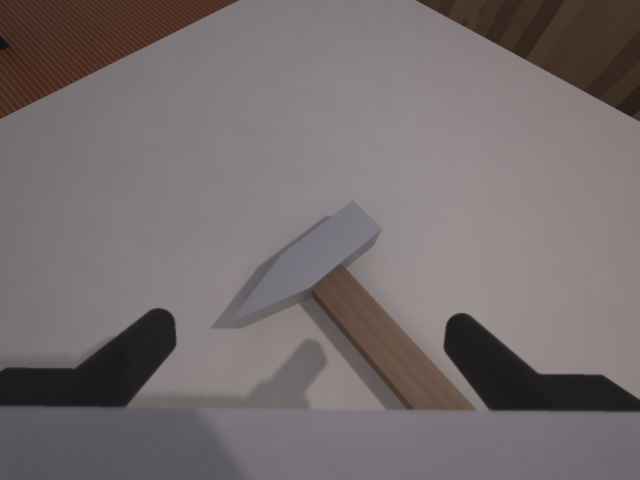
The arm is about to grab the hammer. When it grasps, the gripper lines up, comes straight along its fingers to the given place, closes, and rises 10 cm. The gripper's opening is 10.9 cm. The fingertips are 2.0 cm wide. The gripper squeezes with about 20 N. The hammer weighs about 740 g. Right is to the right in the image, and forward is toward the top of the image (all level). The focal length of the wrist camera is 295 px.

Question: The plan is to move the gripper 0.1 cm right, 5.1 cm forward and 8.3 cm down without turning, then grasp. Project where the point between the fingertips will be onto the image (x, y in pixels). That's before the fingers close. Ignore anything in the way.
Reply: (313, 274)

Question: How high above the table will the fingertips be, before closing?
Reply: 1.1 cm

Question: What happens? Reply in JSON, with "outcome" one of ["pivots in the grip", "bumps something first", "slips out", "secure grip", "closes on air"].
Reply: {"outcome": "slips out"}

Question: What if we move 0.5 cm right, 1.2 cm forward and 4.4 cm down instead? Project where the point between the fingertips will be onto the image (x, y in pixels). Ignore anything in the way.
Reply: (320, 320)

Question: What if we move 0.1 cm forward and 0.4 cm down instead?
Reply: (311, 332)

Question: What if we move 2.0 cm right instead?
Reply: (360, 333)

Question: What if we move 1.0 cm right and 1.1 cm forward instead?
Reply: (334, 305)
